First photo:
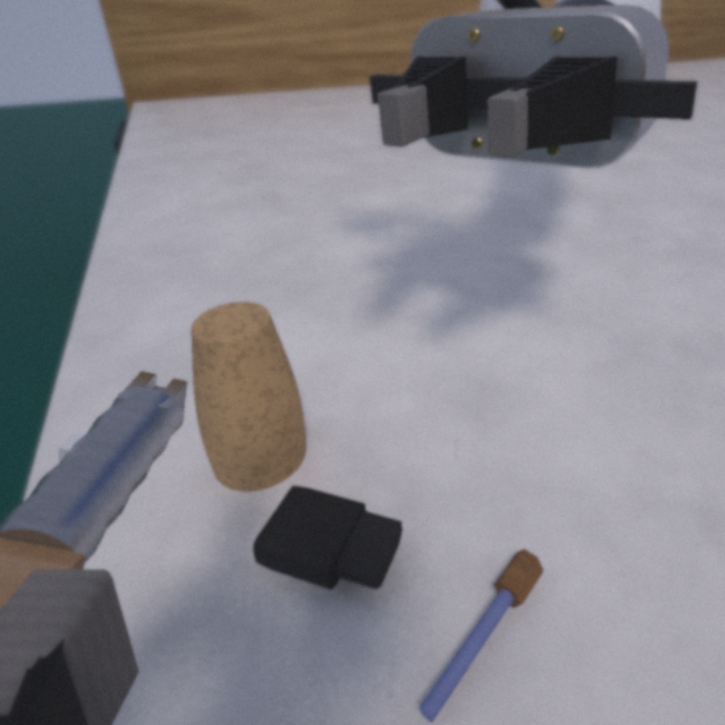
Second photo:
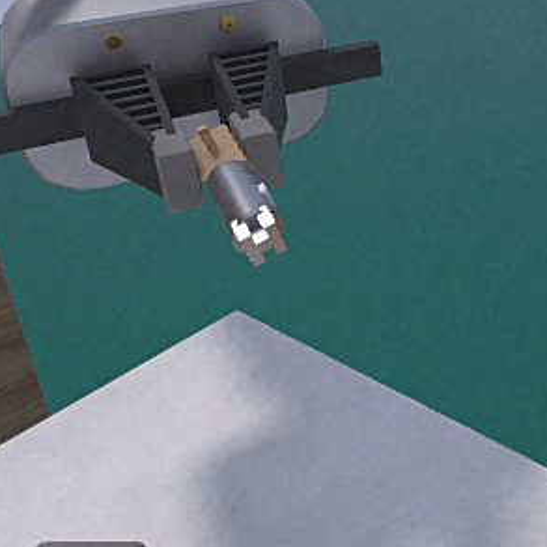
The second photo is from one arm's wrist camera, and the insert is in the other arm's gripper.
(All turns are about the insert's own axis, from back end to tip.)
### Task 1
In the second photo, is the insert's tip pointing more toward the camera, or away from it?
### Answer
Toward
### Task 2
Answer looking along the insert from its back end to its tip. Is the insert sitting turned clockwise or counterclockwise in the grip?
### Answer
Clockwise
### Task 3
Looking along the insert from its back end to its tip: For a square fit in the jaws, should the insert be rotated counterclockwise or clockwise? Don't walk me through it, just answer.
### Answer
Counterclockwise
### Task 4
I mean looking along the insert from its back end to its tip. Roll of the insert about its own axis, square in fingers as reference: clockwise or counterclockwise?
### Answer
Clockwise
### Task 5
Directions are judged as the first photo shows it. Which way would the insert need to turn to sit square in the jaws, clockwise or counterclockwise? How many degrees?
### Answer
Counterclockwise, 15°
